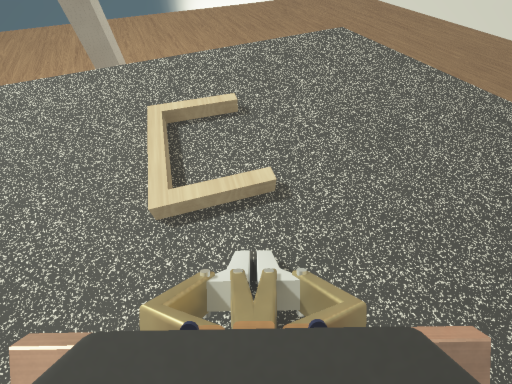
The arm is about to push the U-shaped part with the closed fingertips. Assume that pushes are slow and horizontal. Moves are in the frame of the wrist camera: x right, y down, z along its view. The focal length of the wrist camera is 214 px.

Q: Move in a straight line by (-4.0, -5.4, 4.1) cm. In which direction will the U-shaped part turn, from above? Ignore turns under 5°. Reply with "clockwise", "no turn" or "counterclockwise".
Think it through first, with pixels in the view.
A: The push goes from (253, 260) to (206, 180).
In the view, it goes mostly up.
The center of mass is at (187, 146).
The push's line passes through the center of mass.
Pushing up, through the center of mass, slides it with almost no turn.
Answer: no turn
